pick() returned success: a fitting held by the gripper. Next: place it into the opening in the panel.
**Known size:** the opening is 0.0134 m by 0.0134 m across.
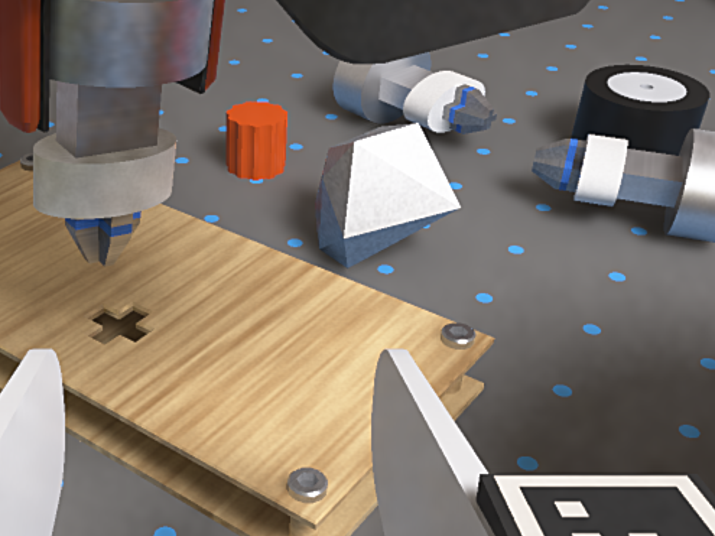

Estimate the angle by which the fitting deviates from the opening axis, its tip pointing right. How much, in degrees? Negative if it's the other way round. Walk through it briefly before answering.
Tip at [101, 258]
30 mm back along its center line: [109, 94]
If it were straight, that would be at [85, 96]
The difference has a component of 24.1 px right
At about 6.32 px/mm, that's 24.1 / 6.32 = 3.8 mm
Its rear end leans asin(3.8 / 30) = 7° that way, so its tip points left
Answer: -7
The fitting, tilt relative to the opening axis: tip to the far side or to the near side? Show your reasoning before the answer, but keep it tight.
If it were straight, the fitting would be seen about 58° from end-on
It's seen about 60° from end-on
Its rear end leans 60 - 58 = 2° to the far side, so its tip points to the near side
Answer: near side
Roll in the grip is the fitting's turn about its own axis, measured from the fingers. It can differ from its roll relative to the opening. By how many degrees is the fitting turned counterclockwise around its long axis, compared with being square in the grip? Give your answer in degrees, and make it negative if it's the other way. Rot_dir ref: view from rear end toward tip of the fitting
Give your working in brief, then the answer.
Across its tip, its midline runs from [86, 261] to [115, 255]
Square in the fingers, that would run from [88, 262] to [113, 253]
So it's rolled about 11° clockwise
Answer: -11
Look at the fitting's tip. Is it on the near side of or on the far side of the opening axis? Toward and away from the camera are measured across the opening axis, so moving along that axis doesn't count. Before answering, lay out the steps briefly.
Tip at [101, 258], opening at [118, 322]
Gap along the axis ≈ 24.0 mm
Pushed straight in, it lands at [111, 363]
Its miss has a component of 40.6 px to the near side
Scale that way ≈ 2.99 px/mm
Offset = 40.6 / 2.99 = 13.6 mm
Answer: near side
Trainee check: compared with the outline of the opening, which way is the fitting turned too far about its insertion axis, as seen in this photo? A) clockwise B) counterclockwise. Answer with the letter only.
A
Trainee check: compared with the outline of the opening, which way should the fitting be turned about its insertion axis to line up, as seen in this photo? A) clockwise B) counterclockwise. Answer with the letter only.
B
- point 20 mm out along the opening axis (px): [111, 237]
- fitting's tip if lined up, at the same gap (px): [109, 219]
